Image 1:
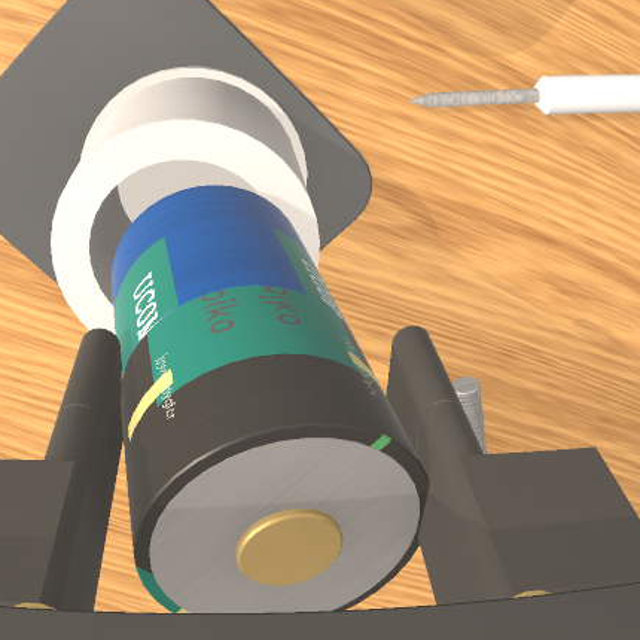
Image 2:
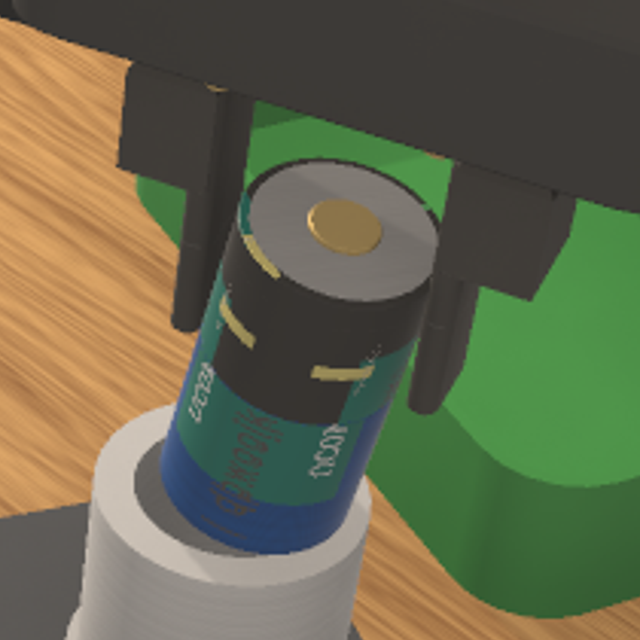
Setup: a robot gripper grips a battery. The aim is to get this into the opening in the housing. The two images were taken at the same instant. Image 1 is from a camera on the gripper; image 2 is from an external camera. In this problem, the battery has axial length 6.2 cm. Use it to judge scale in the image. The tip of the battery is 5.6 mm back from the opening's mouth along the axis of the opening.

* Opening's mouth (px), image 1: [184, 252]
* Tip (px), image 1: [208, 274]
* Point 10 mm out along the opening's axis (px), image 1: [181, 275]
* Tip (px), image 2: [255, 479]
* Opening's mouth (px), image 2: [231, 489]
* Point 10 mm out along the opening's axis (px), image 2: [238, 446]
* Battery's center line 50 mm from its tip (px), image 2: [326, 278]
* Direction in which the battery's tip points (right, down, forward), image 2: [-0.10, 0.68, 0.73]
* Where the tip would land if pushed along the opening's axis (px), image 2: [251, 504]
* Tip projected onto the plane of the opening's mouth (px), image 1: [209, 261]
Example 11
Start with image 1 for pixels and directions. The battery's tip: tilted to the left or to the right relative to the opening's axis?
Left
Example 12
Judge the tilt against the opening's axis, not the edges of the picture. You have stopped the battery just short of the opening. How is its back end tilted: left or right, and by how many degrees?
Right, 9°
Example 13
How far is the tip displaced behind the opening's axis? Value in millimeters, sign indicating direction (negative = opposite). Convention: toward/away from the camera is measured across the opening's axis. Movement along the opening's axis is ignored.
1.4
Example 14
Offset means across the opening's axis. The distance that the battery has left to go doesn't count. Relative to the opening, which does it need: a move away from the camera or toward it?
toward
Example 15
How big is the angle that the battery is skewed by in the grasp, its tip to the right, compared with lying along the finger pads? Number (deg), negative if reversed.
-9
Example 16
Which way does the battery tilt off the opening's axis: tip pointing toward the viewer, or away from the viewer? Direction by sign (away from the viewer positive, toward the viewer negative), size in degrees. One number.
-4
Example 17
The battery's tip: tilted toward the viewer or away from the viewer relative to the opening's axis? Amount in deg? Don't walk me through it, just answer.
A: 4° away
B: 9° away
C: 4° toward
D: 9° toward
C
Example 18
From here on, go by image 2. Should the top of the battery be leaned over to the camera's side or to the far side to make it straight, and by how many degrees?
To the far side, 7 degrees.
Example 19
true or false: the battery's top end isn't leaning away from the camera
true
